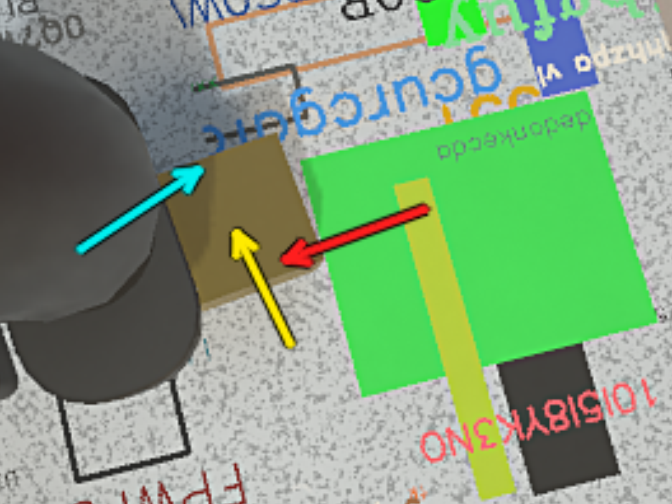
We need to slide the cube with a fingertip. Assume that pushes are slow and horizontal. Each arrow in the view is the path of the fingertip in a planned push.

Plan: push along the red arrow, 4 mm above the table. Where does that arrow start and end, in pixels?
From (424, 209) to (286, 259)

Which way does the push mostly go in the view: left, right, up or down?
left

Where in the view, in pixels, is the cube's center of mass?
(235, 226)

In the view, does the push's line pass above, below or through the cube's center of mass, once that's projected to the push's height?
Below it

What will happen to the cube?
It slides, and turns clockwise by about 10° (seen from above).
